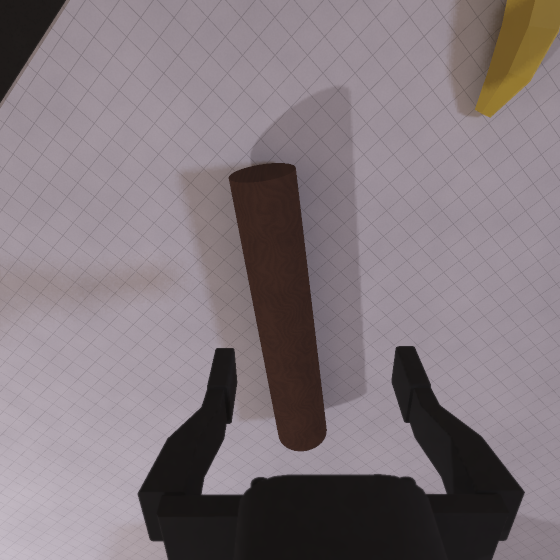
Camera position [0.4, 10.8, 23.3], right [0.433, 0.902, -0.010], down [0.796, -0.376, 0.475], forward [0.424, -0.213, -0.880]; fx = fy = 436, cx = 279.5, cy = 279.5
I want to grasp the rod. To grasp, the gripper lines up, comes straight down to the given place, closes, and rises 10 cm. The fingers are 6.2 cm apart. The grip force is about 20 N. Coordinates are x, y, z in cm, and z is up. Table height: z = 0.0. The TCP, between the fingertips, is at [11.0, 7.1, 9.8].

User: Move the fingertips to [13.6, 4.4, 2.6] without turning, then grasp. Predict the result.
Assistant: It slips out of the fingers as they lift.

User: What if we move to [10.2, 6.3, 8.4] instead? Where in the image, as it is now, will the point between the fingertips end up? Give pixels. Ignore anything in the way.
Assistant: [288, 336]

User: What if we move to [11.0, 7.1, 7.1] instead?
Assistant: [310, 326]

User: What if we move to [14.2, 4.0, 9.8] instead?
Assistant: [280, 439]
